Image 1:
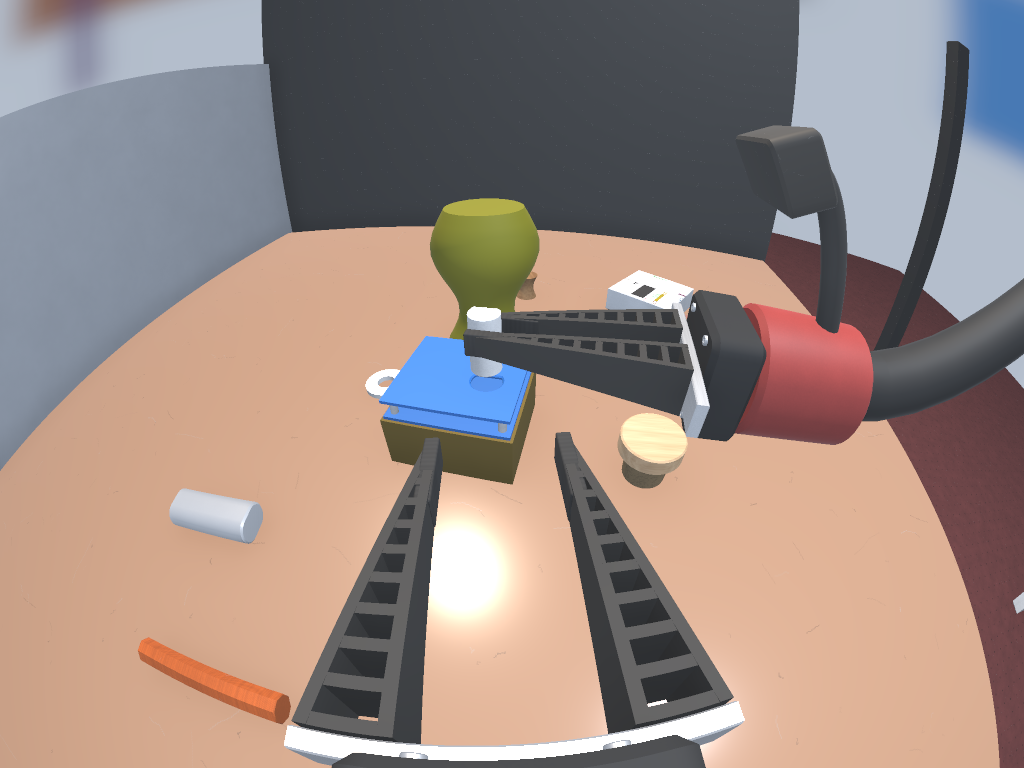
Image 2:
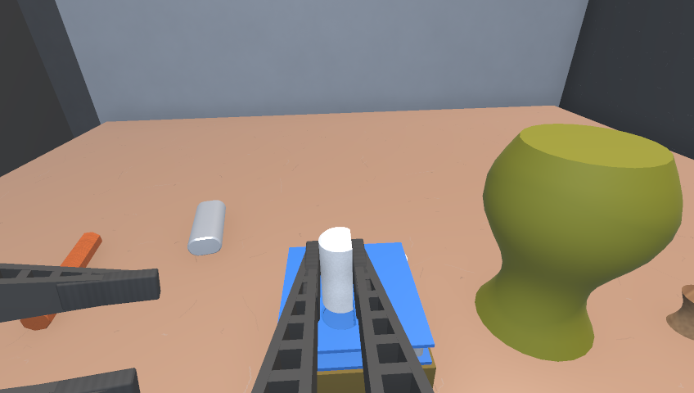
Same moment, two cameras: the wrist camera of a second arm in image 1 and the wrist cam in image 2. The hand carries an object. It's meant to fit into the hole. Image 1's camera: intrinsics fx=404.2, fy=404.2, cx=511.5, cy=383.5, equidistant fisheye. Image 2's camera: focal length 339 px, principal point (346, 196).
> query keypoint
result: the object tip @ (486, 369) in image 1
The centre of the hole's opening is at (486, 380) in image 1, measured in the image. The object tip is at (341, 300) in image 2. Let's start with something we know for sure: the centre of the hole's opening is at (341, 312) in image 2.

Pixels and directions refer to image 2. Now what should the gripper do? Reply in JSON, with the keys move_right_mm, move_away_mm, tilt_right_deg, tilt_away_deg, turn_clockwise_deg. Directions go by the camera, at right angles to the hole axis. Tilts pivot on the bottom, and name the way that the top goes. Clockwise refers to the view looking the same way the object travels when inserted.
{"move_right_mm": 0.2, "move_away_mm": 0.4, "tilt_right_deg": 0, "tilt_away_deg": 0, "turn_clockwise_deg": 0}
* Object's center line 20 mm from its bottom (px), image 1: (485, 339)
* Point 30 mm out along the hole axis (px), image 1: (484, 336)
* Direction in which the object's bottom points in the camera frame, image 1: [0.00, 0.79, 0.61]
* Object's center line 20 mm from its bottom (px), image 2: (340, 268)
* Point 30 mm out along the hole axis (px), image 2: (340, 265)
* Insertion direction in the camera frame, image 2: [0.01, 0.88, 0.48]
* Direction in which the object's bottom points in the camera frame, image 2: [0.02, 0.88, 0.48]
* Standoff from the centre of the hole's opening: 9 mm
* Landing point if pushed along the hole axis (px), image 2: (341, 313)
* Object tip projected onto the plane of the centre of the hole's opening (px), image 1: (487, 381)
